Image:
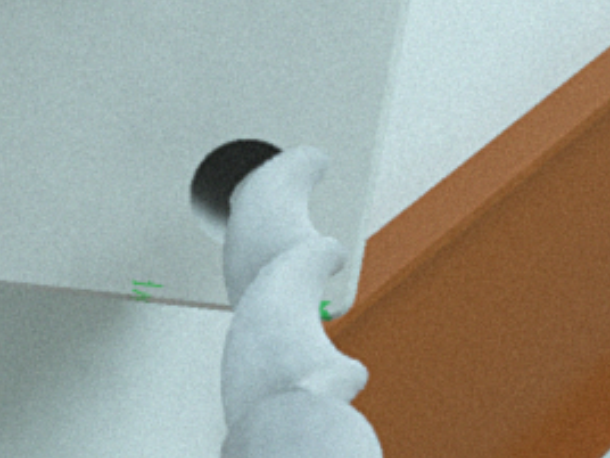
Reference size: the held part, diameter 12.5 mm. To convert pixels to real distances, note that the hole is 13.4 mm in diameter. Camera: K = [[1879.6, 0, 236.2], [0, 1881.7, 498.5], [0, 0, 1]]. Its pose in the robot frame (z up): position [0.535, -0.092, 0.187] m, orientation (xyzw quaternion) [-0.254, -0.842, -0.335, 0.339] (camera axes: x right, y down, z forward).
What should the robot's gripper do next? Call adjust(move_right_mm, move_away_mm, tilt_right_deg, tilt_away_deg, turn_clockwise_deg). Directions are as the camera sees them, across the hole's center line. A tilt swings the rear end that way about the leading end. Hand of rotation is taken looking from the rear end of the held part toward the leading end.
adjust(-4.0, 3.4, 5, 2, 0)

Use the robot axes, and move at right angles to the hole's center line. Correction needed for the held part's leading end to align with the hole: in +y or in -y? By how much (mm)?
3 mm +y

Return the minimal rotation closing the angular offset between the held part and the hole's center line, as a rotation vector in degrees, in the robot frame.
[-3, -5, 0]

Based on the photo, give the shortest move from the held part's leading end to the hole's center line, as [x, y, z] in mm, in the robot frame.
[3.7, 3.5, -1.4]

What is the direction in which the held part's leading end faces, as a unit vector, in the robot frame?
[-0.65, 0.38, -0.66]
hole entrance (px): (246, 193)
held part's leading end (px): (279, 182)
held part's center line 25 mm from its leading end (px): (284, 254)
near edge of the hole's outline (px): (228, 141)
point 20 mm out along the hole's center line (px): (263, 250)
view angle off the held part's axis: 17 deg
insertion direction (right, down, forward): [-0.09, -0.45, 0.89]
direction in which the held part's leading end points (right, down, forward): [0.00, -0.44, 0.90]
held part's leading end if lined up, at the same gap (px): (255, 222)
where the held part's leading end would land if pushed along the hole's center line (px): (269, 155)
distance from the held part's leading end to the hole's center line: 5 mm
